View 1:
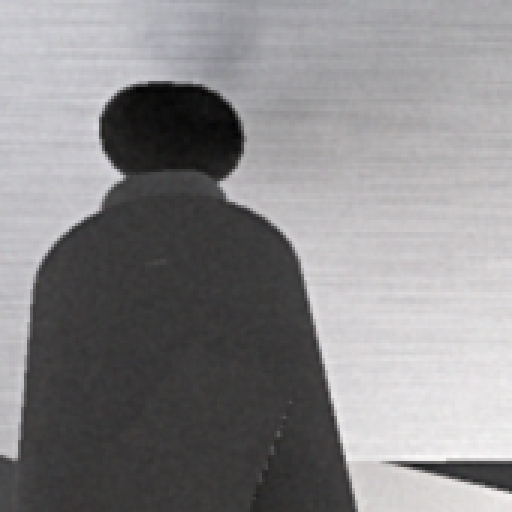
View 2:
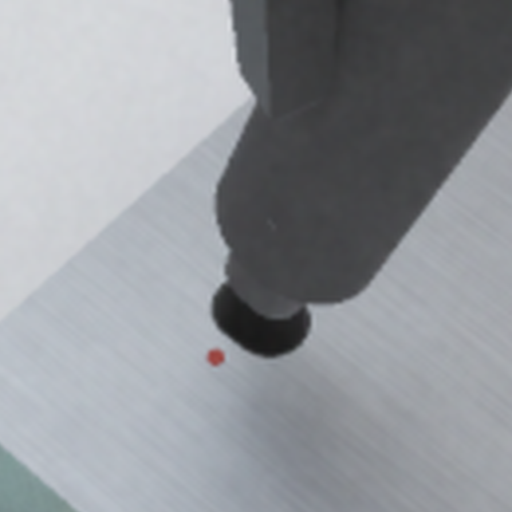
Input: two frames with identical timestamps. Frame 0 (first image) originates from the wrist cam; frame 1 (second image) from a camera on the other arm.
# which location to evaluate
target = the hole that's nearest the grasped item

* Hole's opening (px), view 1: (172, 135)
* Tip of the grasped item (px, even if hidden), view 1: (165, 211)
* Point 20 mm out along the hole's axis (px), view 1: (107, 228)
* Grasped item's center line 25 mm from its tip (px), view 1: (175, 349)
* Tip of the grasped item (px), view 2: (265, 280)
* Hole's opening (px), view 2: (260, 314)
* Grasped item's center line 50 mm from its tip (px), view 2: (392, 66)
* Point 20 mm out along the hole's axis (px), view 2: (264, 218)
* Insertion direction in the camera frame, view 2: [-0.02, 0.48, 0.88]
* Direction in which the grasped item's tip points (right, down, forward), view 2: [-0.21, 0.32, 0.92]
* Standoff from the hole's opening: 12.1 mm
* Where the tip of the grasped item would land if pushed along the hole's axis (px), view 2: (263, 336)
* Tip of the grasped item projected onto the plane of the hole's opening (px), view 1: (199, 157)
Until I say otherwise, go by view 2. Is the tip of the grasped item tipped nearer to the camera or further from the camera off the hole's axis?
Further
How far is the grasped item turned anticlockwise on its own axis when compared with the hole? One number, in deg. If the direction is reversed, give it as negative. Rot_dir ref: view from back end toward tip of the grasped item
1
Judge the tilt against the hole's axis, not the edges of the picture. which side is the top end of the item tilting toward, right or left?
right
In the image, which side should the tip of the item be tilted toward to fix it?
Right
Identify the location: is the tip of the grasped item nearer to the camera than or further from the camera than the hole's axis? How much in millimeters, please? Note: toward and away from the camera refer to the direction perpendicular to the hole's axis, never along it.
Nearer, 2.8 mm
